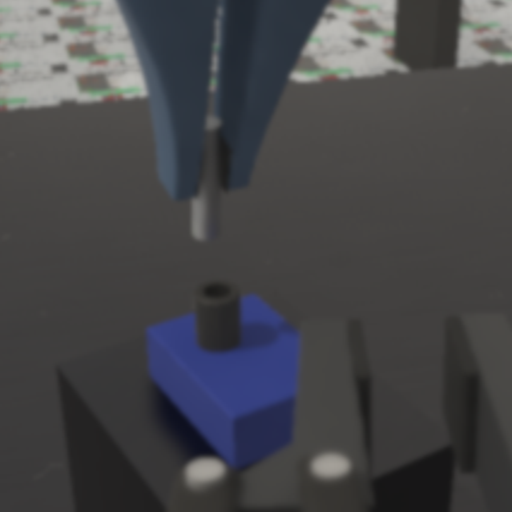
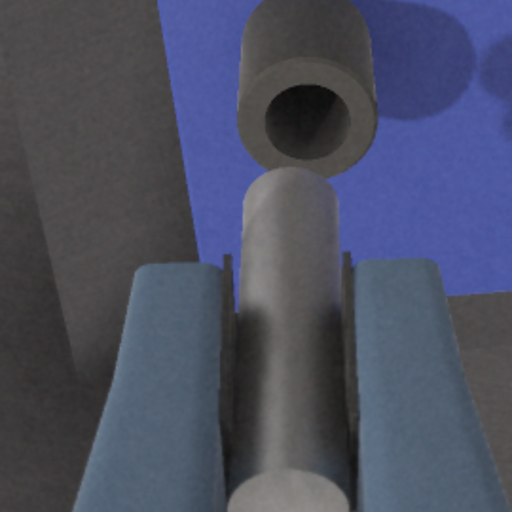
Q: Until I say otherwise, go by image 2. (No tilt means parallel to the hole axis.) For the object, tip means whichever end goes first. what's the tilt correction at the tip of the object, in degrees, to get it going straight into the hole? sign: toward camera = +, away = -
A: -4°

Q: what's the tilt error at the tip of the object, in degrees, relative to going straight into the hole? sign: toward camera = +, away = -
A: +4°

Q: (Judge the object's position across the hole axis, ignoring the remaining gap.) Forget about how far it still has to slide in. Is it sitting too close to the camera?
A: Yes

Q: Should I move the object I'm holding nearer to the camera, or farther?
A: I should move it farther.

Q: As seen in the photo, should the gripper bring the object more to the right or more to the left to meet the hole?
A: It should bring it more to the right.

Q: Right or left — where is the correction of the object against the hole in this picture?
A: Right

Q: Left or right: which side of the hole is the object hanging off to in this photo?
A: left
